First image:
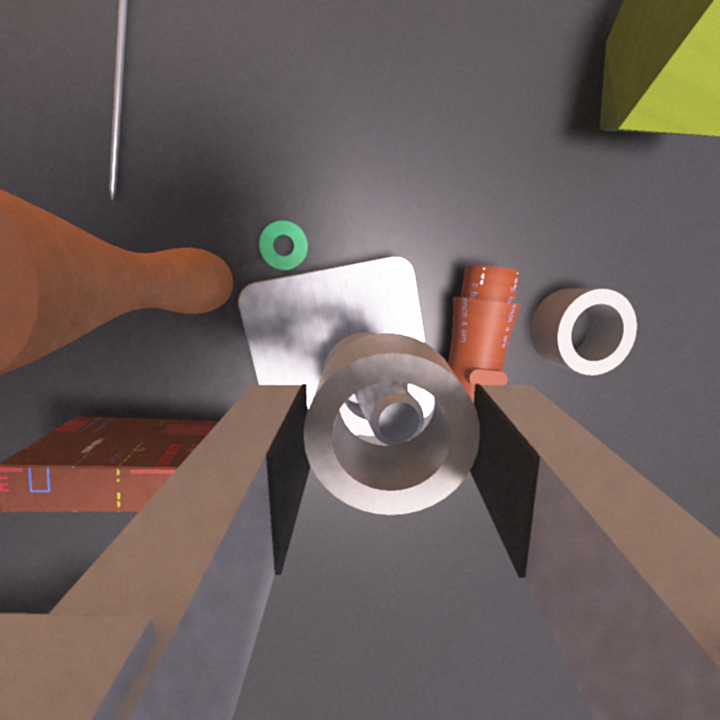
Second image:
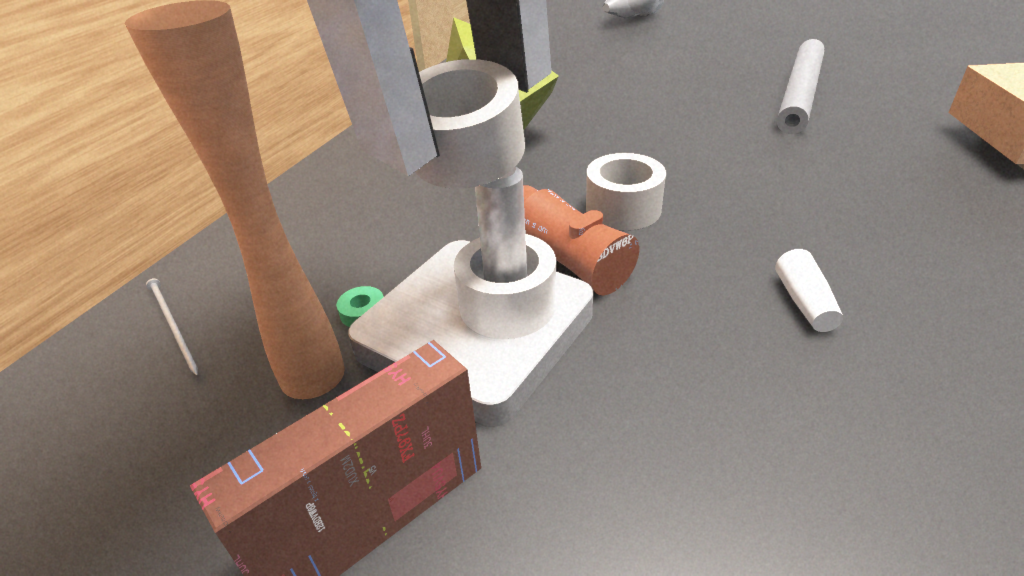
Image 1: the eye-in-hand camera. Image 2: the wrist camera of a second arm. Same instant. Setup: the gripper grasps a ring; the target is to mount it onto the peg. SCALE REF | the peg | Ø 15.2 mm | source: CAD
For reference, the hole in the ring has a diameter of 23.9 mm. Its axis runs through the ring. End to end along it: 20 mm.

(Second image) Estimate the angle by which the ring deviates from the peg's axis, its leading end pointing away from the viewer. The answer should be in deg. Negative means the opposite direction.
+9

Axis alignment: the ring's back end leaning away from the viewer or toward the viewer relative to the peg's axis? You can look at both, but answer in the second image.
toward

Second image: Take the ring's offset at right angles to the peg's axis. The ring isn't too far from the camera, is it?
Yes, it is.

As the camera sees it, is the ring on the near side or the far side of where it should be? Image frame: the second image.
the far side
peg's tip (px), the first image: (399, 422)
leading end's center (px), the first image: (386, 401)
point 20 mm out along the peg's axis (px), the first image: (421, 453)
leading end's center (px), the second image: (467, 151)
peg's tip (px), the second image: (497, 170)
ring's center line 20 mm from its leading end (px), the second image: (455, 93)
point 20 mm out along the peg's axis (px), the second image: (493, 107)
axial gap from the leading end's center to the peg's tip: 5.8 mm
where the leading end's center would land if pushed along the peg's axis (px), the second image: (469, 168)
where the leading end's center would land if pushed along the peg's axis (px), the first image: (382, 395)
